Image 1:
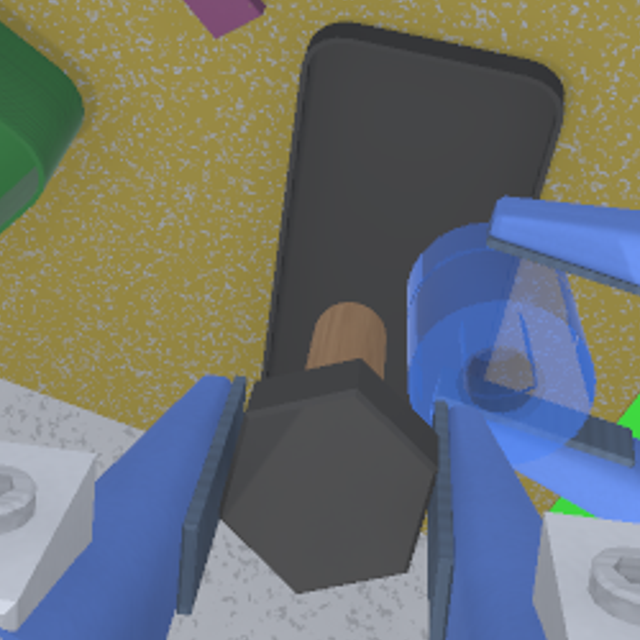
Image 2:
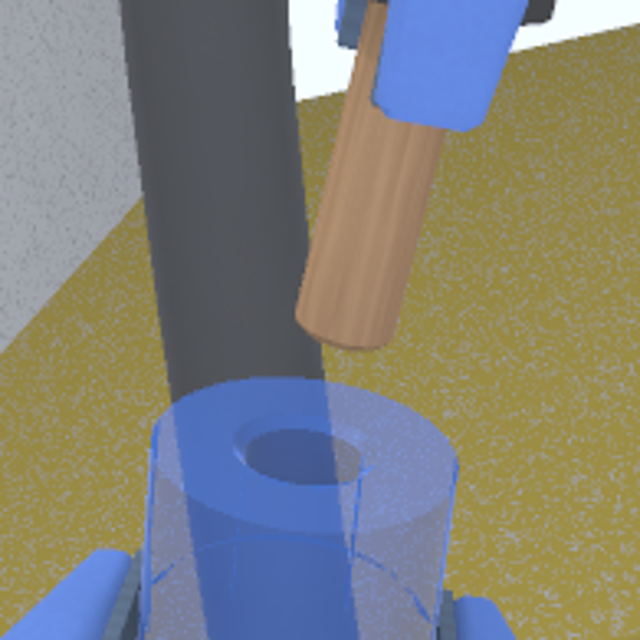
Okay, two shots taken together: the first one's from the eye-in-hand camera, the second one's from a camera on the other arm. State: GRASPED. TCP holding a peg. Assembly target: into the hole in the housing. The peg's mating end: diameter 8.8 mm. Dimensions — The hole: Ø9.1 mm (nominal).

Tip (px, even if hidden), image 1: (350, 334)
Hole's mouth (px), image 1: (501, 384)
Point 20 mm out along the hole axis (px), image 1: (516, 487)
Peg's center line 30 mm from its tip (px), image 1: (332, 452)
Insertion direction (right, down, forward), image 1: [0.07, -0.27, 0.96]
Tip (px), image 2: (342, 333)
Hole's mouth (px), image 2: (304, 447)
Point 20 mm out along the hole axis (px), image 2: (330, 195)
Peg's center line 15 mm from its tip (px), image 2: (381, 171)
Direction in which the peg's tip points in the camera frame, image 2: [-0.21, 0.95, 0.24]
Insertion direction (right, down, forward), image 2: [-0.09, 0.95, 0.29]
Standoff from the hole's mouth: 1 mm
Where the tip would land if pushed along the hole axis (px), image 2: (341, 339)
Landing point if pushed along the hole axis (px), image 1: (350, 331)
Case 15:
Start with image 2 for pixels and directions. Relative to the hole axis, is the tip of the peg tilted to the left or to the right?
Left
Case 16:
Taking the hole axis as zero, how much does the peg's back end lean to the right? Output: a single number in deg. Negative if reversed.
+7
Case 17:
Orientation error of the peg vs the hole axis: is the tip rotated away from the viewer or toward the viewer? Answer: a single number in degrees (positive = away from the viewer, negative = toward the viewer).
-3
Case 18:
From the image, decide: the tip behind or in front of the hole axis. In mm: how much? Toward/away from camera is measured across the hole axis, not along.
Behind, 20 mm
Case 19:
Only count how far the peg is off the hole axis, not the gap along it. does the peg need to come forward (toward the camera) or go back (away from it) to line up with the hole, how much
forward, 20 mm
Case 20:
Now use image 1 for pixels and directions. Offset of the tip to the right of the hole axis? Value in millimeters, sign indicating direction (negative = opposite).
-18
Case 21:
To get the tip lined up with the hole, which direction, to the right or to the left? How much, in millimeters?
Right, 18 mm
